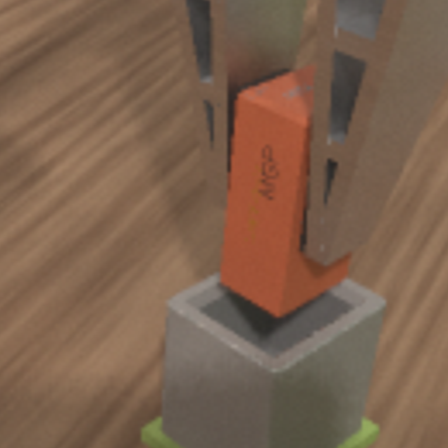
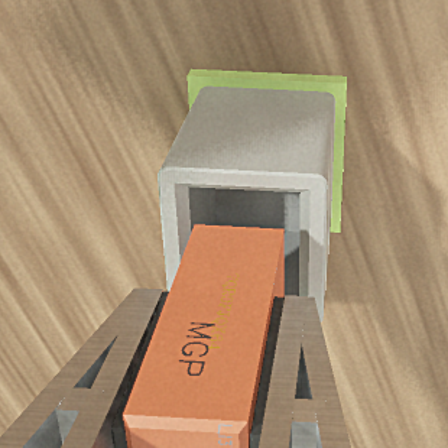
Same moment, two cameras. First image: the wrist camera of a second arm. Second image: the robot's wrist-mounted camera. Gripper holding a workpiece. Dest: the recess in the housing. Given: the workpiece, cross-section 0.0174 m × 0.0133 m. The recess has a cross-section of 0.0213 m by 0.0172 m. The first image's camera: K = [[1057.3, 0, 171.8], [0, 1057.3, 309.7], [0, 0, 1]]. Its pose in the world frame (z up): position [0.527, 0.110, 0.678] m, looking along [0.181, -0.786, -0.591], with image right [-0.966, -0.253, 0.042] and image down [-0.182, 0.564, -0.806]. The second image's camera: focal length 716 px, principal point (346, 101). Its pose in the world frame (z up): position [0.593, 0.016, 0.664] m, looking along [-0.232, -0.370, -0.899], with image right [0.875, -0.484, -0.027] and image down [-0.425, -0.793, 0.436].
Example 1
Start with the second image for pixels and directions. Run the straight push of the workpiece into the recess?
Yes. It's lined up and straight, so slide it straight in.
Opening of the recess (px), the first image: (277, 300)
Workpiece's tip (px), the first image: (283, 284)
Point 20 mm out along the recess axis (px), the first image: (290, 198)
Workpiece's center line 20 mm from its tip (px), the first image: (297, 180)
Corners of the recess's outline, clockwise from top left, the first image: (197, 301), (280, 256), (356, 298), (273, 349)
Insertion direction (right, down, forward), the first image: [-0.04, 0.81, 0.59]
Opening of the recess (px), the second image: (244, 252)
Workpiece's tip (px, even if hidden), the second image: (241, 269)
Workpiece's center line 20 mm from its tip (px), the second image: (216, 370)
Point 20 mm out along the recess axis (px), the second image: (220, 347)
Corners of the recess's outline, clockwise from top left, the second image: (185, 192), (299, 198), (297, 307), (193, 302)
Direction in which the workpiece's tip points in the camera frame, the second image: [0.03, -0.44, 0.90]
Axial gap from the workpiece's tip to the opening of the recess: 2.8 mm
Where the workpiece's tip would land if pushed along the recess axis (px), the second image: (244, 257)
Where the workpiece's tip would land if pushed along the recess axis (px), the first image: (281, 297)
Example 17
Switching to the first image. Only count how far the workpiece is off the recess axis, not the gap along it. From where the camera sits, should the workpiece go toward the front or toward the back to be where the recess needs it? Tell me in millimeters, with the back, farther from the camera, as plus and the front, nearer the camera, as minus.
-0.9 mm
